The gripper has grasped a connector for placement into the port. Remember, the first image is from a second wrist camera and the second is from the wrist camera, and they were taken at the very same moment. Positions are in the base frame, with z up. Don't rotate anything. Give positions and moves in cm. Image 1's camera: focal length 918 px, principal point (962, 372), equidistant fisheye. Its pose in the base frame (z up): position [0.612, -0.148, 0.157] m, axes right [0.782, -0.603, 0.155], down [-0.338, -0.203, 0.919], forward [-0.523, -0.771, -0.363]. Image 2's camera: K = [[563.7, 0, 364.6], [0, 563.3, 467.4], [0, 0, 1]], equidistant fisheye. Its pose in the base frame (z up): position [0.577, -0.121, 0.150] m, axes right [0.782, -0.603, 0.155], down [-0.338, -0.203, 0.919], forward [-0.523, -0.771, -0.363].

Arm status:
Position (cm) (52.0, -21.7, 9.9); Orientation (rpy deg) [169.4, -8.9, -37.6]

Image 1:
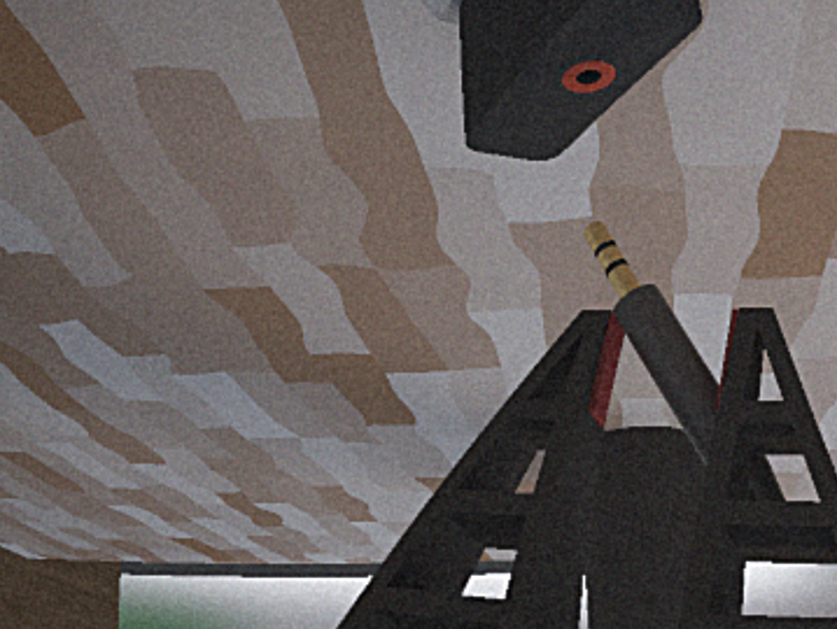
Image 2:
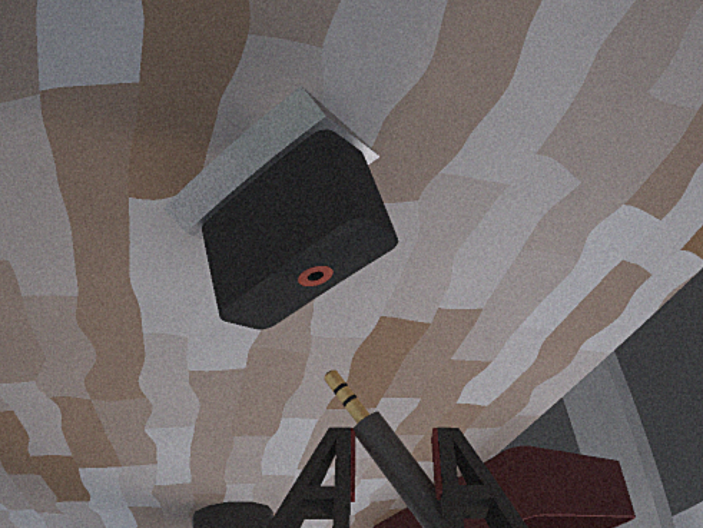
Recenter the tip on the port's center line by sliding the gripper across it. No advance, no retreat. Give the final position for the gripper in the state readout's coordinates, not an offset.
(52.4, -21.8, 9.9)
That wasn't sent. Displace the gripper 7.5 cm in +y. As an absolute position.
(52.0, -14.2, 9.9)
